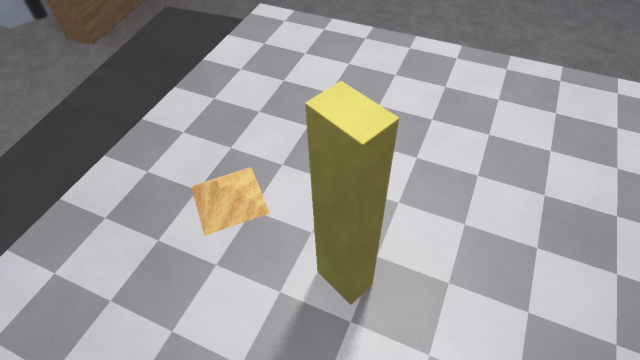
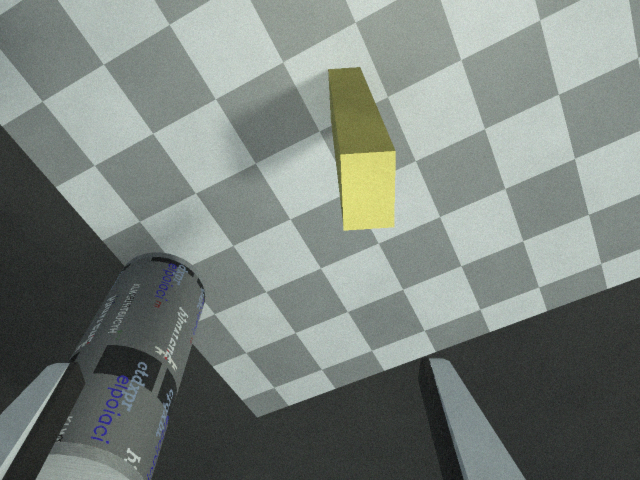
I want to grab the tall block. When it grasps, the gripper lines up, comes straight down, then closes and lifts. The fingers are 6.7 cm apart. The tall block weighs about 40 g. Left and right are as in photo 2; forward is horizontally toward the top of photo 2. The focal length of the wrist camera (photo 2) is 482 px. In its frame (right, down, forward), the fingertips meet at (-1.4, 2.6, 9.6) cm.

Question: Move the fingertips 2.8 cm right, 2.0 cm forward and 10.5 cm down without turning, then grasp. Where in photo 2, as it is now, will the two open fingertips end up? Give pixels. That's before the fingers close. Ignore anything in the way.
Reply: (261, 116) and (444, 115)

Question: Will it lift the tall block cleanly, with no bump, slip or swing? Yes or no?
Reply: Yes

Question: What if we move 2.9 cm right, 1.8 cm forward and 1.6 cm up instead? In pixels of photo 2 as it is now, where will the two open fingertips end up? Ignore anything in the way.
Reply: (201, 361) and (639, 355)
